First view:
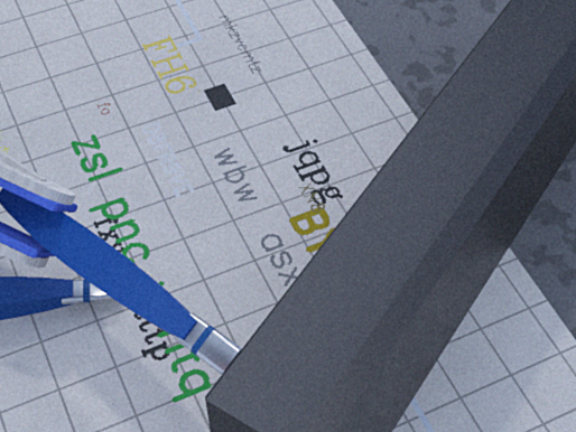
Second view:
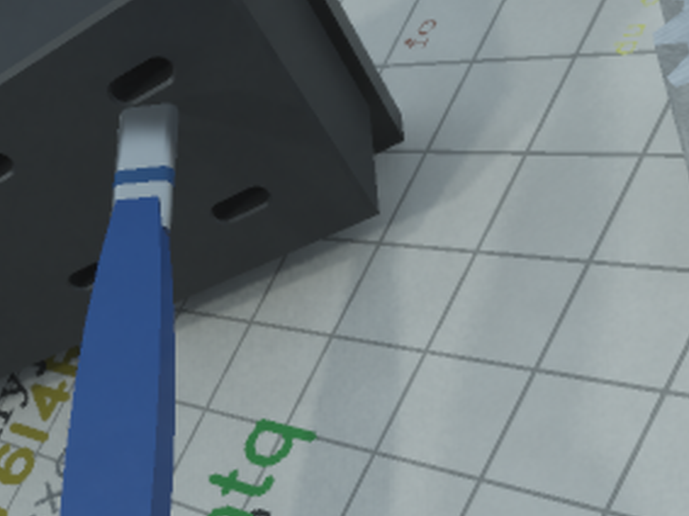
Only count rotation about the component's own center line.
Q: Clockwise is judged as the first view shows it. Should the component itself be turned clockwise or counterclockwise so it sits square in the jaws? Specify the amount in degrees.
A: Counterclockwise, 16°
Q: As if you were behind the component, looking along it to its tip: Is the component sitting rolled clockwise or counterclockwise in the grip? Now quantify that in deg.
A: Counterclockwise, 16°
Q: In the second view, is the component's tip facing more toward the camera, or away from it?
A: Away
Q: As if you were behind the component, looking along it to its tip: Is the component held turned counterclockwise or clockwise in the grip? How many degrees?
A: Counterclockwise, 16°
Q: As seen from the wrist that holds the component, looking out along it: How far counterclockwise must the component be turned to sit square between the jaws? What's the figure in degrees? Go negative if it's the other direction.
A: -16
